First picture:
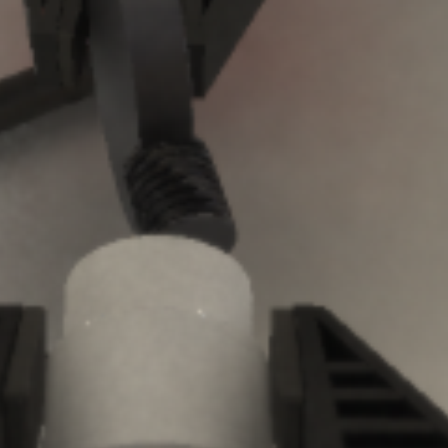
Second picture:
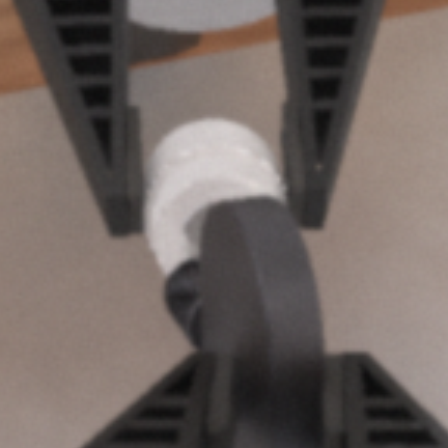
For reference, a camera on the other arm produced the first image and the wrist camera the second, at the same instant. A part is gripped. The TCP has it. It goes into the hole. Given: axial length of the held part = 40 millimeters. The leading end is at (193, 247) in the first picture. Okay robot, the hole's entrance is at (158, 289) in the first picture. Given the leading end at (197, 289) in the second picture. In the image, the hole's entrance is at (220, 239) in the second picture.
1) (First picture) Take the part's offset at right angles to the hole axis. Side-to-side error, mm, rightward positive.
3.6 mm

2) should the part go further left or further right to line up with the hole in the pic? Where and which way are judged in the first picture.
further left

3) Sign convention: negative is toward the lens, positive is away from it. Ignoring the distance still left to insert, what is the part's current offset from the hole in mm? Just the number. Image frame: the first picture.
3.8

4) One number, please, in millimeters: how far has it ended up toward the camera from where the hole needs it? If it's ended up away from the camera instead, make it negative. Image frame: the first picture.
-3.8 mm

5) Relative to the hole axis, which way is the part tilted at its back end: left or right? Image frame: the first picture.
Left

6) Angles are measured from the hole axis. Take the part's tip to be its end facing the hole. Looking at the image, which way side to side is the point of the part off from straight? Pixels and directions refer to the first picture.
Right
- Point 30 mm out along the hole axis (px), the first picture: (159, 70)
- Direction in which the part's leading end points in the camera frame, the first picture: [0.21, 0.78, -0.58]
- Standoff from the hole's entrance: 8.2 mm
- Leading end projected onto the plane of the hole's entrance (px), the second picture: (195, 266)
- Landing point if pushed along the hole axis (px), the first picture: (194, 312)

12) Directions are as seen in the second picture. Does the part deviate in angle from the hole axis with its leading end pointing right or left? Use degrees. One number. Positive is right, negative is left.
-14

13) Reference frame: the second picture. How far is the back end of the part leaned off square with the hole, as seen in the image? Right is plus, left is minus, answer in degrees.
14°
